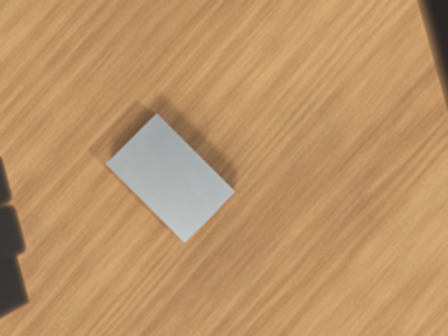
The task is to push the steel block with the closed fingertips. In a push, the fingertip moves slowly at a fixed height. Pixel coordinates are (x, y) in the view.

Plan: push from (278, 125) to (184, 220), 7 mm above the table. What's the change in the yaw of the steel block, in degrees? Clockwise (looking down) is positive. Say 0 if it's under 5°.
51
